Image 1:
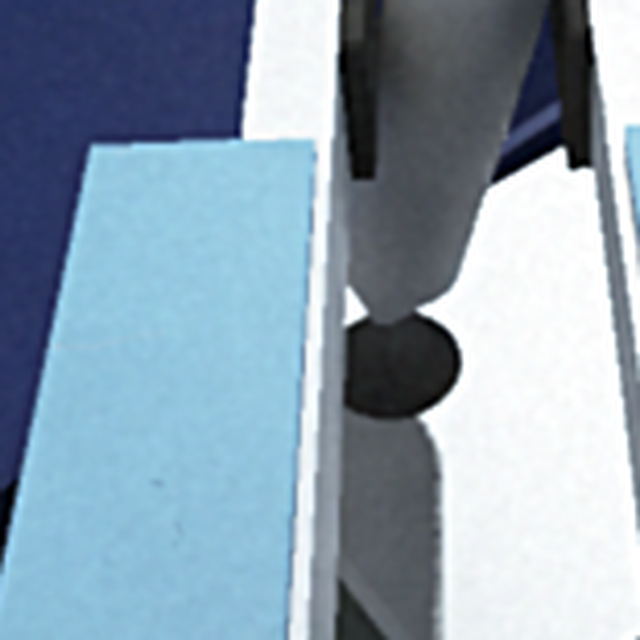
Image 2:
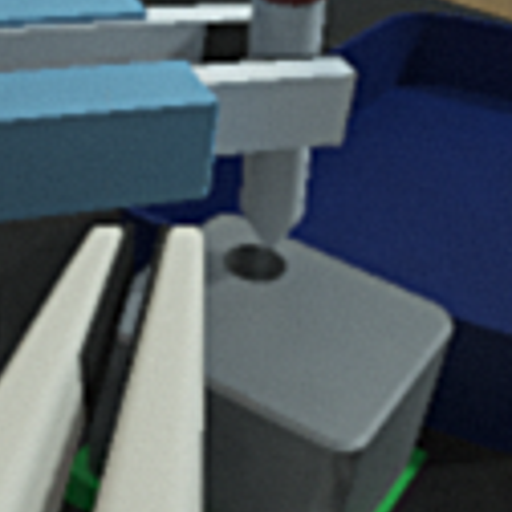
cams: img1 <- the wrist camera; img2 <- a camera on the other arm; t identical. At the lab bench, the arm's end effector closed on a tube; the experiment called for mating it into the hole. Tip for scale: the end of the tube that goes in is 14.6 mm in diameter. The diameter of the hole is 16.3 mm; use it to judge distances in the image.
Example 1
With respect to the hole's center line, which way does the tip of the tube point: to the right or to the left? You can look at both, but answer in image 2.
Right
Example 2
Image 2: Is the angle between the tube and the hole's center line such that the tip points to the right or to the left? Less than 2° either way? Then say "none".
Right
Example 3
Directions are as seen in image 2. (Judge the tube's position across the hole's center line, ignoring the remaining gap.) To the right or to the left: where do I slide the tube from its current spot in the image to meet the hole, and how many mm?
To the left, 2.7 mm
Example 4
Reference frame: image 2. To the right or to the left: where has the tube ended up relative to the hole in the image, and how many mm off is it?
To the right, 2.7 mm
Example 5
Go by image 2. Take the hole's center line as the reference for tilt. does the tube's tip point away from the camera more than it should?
yes
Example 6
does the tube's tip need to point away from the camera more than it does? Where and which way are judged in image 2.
no
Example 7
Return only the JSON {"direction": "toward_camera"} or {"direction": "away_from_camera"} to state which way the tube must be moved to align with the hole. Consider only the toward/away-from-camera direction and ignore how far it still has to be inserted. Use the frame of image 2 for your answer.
{"direction": "toward_camera"}
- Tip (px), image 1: [383, 311]
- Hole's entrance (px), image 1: [393, 363]
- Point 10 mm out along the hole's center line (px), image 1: [388, 305]
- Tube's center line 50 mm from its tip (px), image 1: [453, 43]
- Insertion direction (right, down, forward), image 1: [0.05, 0.79, 0.61]
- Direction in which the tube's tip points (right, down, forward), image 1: [-0.15, 0.65, 0.74]
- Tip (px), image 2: [269, 243]
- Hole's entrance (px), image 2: [254, 262]
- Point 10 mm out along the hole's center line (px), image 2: [260, 230]
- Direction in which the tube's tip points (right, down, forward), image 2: [-0.05, 0.68, 0.73]
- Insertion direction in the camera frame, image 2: [-0.14, 0.83, 0.53]
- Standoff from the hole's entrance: 4.8 mm
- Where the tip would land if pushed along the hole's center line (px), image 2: [266, 258]
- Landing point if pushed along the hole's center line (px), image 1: [385, 338]
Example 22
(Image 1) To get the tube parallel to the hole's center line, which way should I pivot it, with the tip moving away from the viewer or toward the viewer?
Toward
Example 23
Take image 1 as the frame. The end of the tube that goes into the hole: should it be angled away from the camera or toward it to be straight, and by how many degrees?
Toward the camera, 12°
